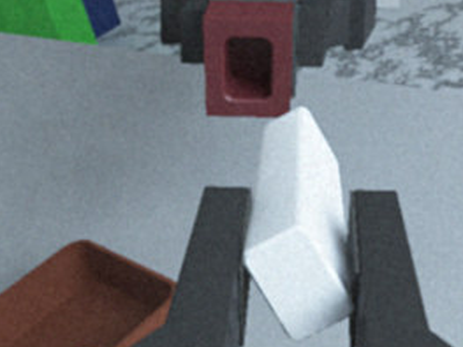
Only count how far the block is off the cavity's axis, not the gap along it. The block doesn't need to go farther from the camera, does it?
Yes, it does.
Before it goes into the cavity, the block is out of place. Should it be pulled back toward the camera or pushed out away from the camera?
Pushed out
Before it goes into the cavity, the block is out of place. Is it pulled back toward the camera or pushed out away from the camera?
Pulled back
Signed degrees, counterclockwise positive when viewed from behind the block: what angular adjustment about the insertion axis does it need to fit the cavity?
-30
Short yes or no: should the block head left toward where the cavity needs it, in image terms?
Yes
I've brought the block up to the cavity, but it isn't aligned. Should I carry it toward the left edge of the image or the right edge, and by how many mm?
The left edge, 17.1 mm
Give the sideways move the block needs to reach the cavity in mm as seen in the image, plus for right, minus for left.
-17.1 mm
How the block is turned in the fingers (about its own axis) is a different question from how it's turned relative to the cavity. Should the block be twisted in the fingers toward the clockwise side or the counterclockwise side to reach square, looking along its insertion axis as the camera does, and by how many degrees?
the clockwise side, 30 degrees
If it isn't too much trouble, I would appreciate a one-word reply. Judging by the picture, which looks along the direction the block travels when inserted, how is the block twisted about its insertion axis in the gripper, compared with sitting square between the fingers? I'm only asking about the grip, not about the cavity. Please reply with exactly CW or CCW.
CCW
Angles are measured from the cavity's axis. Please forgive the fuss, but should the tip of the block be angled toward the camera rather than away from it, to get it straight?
Yes
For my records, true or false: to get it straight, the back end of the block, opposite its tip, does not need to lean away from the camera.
False
